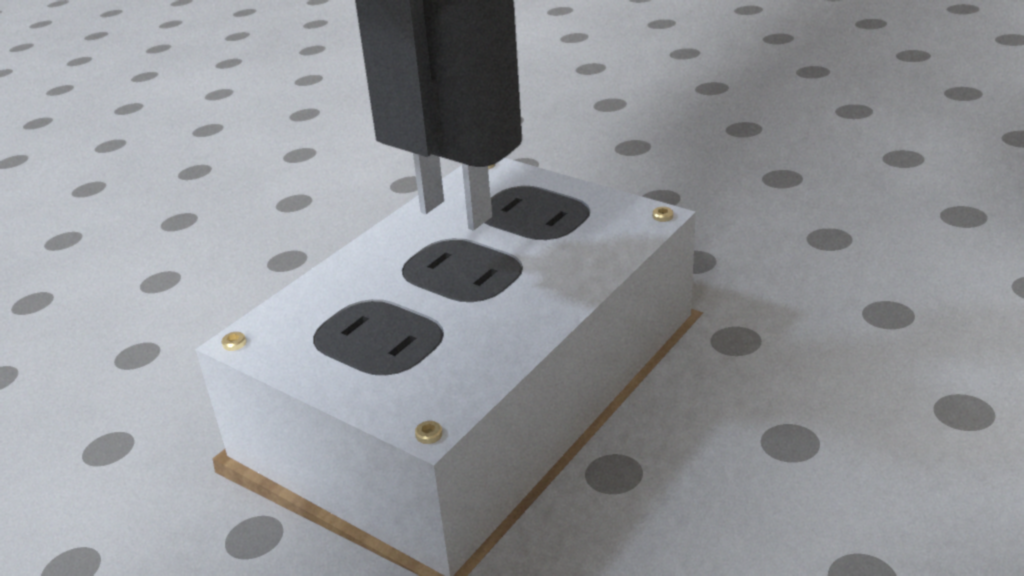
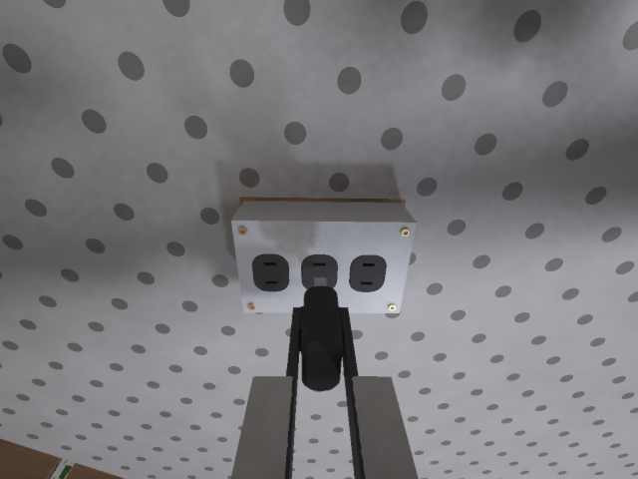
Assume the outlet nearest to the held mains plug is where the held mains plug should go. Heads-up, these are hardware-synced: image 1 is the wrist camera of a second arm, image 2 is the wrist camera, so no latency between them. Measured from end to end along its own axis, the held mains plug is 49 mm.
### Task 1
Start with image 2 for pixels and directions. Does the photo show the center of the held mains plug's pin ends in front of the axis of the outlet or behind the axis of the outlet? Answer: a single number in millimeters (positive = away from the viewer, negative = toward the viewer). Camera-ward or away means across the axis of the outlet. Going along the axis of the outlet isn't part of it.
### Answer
0.0
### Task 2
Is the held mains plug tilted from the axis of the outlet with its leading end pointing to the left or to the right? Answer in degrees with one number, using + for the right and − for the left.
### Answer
0
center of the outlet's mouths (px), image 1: (462, 268)
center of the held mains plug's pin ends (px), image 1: (456, 216)
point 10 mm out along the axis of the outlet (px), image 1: (457, 229)
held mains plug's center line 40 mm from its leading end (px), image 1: (437, 33)
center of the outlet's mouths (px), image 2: (319, 273)
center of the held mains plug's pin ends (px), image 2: (319, 288)
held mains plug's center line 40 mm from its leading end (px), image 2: (321, 348)
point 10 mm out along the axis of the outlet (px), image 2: (319, 284)
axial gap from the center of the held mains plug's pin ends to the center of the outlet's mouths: 13.4 mm
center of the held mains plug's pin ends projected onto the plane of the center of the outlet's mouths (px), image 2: (319, 273)
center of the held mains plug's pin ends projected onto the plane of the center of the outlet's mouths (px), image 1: (461, 268)
